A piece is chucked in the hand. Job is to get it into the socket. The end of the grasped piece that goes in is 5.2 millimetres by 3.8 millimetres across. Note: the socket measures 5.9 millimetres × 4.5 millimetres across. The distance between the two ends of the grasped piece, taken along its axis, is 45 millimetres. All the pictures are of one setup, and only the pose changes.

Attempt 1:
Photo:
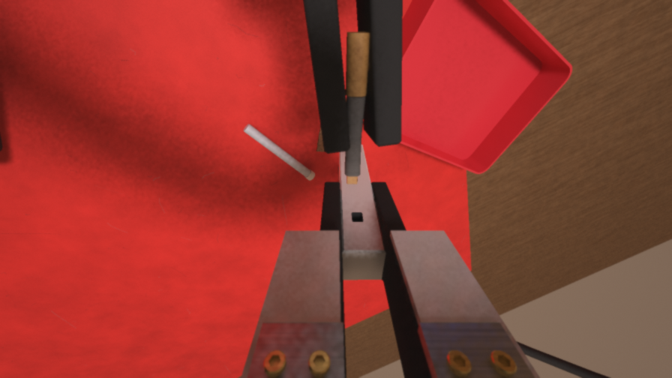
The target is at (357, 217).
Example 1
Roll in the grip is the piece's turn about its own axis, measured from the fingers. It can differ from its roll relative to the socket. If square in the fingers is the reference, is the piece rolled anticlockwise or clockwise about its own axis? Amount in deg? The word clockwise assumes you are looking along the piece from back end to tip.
clockwise, 8°
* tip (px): (351, 180)
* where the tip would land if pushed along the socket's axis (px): (350, 217)

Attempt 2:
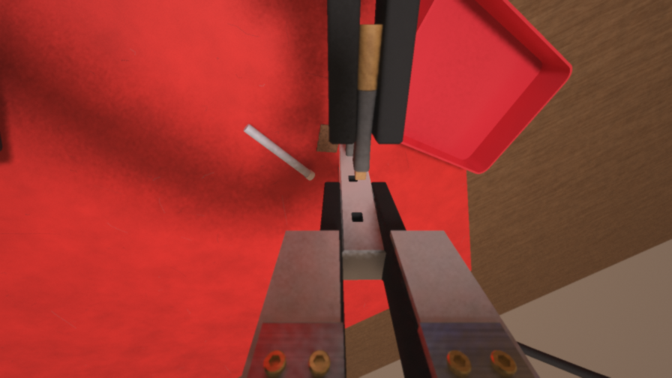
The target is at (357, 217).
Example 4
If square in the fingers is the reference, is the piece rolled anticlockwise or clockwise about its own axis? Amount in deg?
0°
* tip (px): (359, 176)
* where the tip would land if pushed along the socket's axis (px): (357, 217)

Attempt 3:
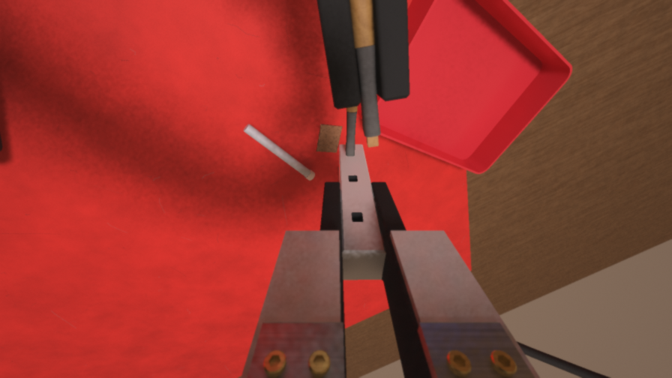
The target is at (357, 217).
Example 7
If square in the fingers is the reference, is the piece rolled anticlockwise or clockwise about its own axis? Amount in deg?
0°
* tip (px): (372, 143)
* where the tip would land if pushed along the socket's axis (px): (366, 209)

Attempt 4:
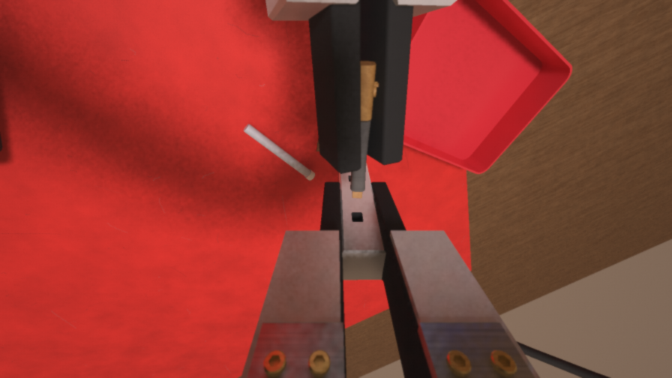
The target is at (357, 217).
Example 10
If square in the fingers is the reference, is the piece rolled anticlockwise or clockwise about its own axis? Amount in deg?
clockwise, 25°
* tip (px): (357, 194)
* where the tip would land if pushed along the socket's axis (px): (355, 214)

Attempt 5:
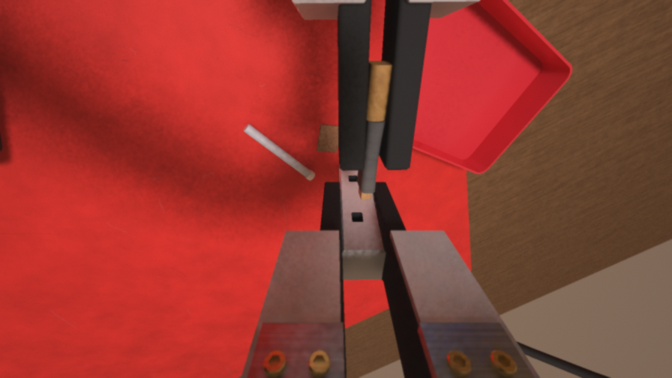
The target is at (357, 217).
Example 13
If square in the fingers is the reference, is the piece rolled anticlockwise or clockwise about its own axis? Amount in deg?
anticlockwise, 6°
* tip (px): (364, 195)
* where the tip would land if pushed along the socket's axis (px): (362, 217)

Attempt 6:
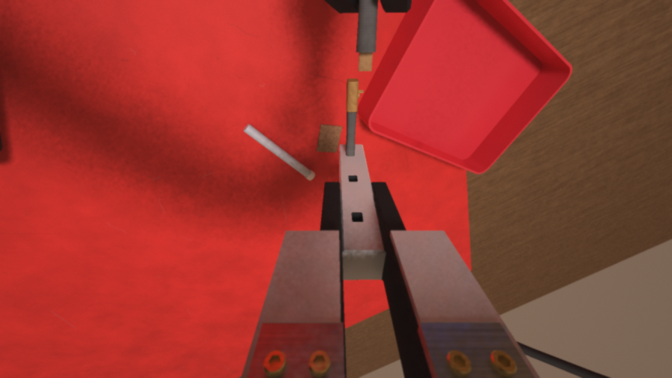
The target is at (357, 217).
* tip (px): (364, 70)
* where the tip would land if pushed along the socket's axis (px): (356, 211)

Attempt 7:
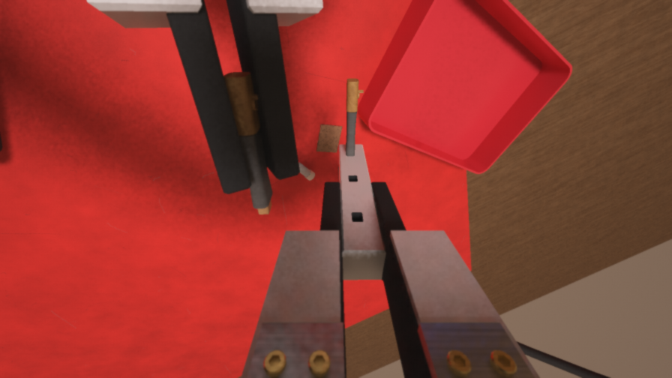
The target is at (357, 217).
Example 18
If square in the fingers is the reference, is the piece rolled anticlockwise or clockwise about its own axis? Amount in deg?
clockwise, 28°
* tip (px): (265, 209)
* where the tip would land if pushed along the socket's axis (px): (269, 227)

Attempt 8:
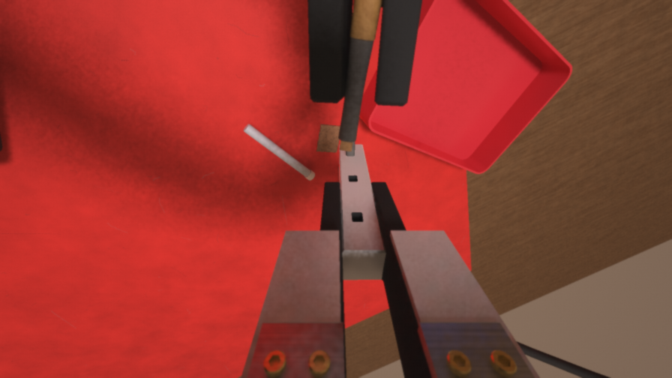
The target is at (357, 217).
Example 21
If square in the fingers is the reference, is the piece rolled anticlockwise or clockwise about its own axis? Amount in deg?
anticlockwise, 3°
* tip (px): (345, 146)
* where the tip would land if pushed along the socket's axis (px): (343, 222)
